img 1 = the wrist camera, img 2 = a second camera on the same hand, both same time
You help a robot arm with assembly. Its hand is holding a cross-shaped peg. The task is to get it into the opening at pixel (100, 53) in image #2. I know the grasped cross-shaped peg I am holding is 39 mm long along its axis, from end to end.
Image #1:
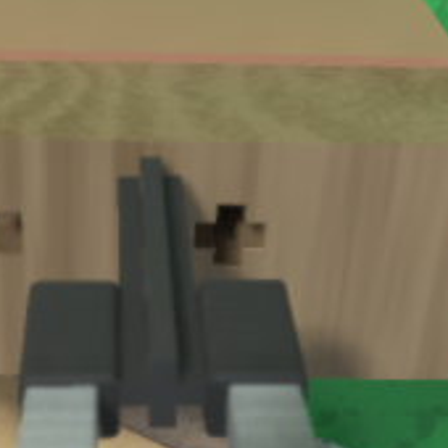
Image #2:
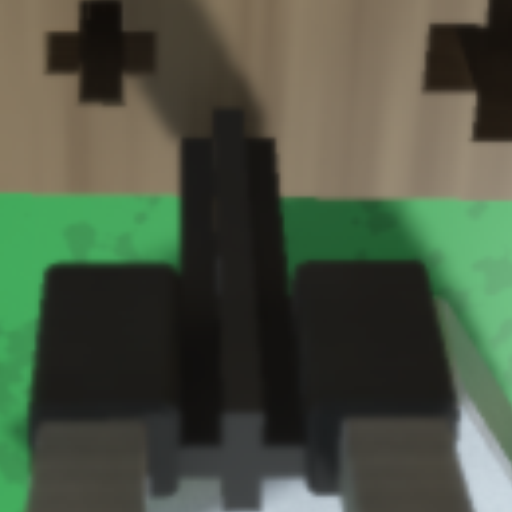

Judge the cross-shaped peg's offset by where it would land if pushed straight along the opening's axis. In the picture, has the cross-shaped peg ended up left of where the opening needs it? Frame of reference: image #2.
No
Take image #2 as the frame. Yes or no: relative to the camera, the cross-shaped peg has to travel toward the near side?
Yes
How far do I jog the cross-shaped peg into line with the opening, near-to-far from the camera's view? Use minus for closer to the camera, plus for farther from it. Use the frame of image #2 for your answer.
-7.6 mm
